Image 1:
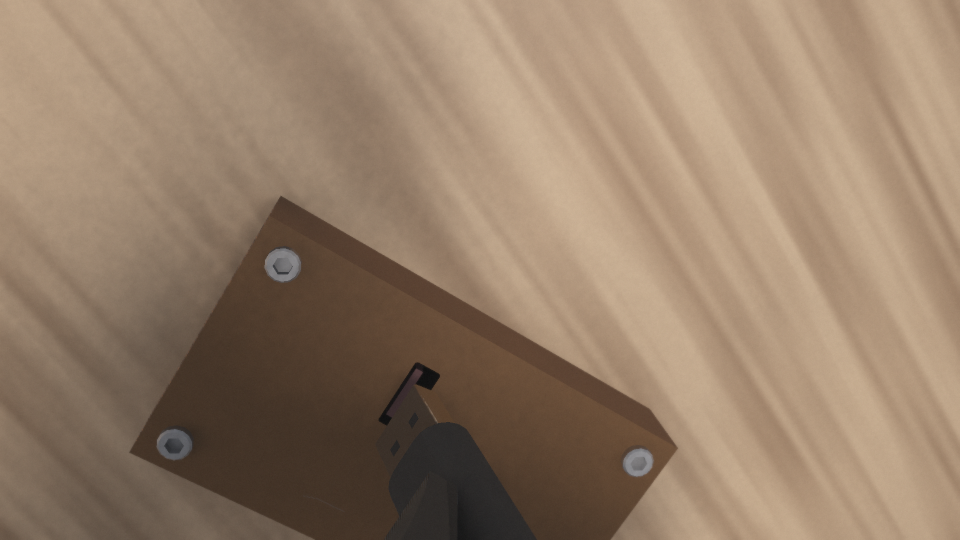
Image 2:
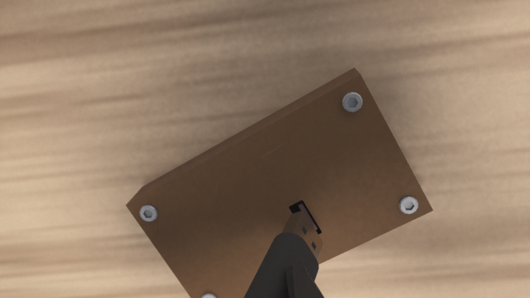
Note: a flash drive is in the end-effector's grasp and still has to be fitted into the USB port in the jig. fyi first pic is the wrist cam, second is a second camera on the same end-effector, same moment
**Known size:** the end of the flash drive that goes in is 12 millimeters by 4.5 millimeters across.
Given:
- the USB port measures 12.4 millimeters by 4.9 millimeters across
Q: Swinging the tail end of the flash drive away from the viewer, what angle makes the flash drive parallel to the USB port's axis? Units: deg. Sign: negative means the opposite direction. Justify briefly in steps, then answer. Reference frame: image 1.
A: Tip at [405, 418]
20 mm back along its center line: [447, 497]
If it were straight, that would be at [410, 484]
The difference has a component of 20.8 px away from the viewer
At about 6.46 px/mm, that's 20.8 / 6.46 = 3.2 mm
Its tail end leans asin(3.2 / 20) = 9° that way, so its tip points toward the viewer
=> -9

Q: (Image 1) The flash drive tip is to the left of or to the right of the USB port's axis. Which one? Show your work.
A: Tip at [405, 418], USB port at [409, 397]
Gap along the axis ≈ 7.5 mm
Pushed straight in, it lands at [403, 397]
Its miss has a component of 5.6 px to the left
Scale that way ≈ 6.03 px/mm
Offset = 5.6 / 6.03 = 0.9 mm
=> Left

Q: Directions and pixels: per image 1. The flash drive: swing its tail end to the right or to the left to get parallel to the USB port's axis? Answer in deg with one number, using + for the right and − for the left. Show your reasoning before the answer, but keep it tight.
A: Tip at [405, 418]
20 mm back along its center line: [447, 497]
If it were straight, that would be at [410, 484]
The difference has a component of 36.0 px to the right
At about 7.34 px/mm, that's 36.0 / 7.34 = 4.9 mm
Its tail end leans asin(4.9 / 20) = 14° that way, so its tip points to the left
=> -14
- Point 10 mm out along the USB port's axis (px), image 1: [411, 425]
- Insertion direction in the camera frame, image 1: [-0.12, -0.28, 0.95]
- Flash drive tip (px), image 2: [307, 228]
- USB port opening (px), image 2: [305, 219]
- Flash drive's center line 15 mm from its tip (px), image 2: [293, 261]
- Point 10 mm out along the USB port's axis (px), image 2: [305, 235]
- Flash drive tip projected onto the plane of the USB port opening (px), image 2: [307, 217]

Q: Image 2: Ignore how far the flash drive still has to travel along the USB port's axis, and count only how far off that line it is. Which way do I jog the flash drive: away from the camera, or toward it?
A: away

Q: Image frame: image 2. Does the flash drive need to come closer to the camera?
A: No.
